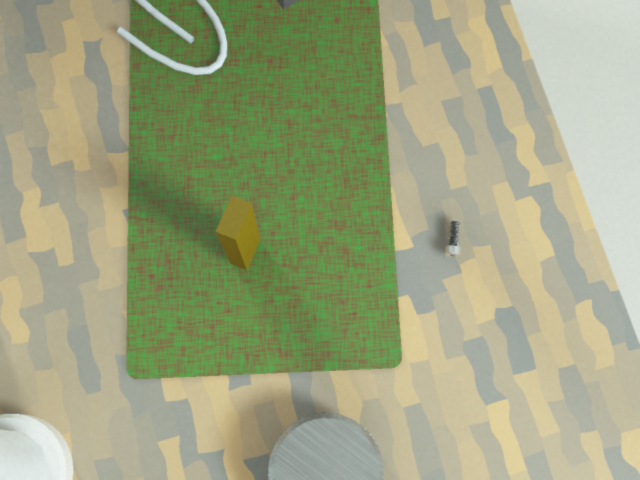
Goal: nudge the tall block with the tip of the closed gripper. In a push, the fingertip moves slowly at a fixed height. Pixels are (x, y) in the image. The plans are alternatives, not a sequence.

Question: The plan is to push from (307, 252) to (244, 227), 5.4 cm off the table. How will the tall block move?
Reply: It starts to tip over.

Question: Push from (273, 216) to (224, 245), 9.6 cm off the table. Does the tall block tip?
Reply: Yes.
